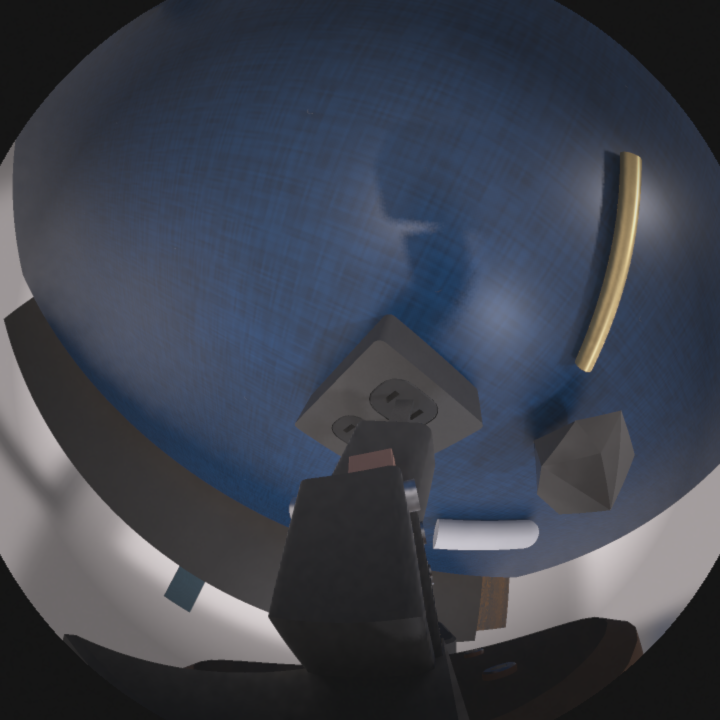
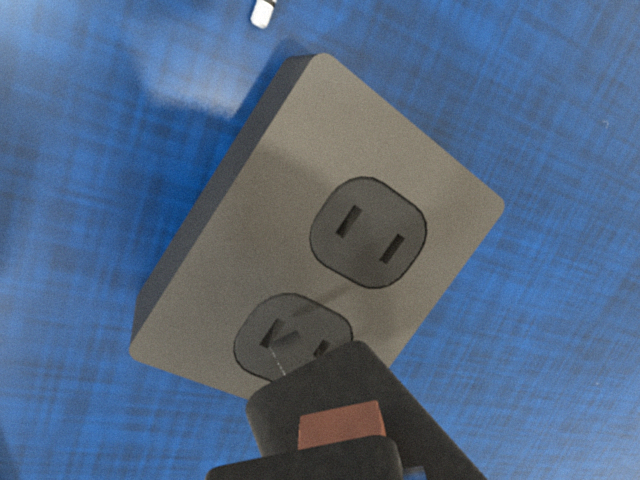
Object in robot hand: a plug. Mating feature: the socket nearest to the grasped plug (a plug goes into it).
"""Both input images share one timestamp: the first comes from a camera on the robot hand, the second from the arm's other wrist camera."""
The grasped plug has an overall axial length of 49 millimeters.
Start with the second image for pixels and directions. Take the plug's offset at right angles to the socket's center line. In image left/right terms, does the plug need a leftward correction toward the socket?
No
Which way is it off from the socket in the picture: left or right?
Left
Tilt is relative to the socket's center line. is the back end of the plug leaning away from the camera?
yes
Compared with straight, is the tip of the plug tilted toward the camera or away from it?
The tip is tilted 3° toward the camera.
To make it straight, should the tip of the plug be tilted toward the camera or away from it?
The tip should be tilted 3° away from the camera.
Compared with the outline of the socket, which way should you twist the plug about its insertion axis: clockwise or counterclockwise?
Twist it counterclockwise.
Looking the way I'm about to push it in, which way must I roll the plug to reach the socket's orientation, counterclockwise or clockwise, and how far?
Counterclockwise, 38°.
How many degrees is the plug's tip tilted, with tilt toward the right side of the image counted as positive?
-5°
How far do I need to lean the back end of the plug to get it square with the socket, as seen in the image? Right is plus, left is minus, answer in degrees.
-5°
